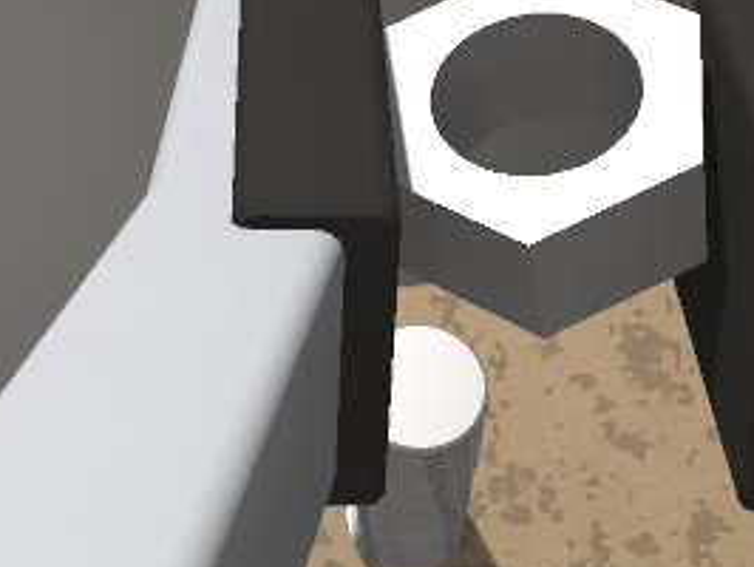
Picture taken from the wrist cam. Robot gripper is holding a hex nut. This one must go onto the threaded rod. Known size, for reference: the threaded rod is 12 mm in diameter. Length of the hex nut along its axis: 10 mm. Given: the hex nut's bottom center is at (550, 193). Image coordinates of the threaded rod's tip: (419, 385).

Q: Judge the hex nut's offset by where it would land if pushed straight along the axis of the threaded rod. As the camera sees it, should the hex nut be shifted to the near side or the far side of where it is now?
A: the far side
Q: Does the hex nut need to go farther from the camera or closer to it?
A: Farther from the camera, by 1.5 mm.
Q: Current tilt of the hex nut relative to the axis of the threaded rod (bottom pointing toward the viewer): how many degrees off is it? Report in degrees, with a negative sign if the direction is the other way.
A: 8
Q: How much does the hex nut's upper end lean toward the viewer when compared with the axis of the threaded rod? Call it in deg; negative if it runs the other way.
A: -8
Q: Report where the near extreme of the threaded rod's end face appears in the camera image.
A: (408, 450)
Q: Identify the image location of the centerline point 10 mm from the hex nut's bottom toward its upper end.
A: (535, 94)
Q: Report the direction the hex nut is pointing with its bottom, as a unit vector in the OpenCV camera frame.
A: [0.21, 0.61, 0.76]
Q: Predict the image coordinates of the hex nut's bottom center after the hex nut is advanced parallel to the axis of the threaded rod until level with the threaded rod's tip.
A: (500, 417)
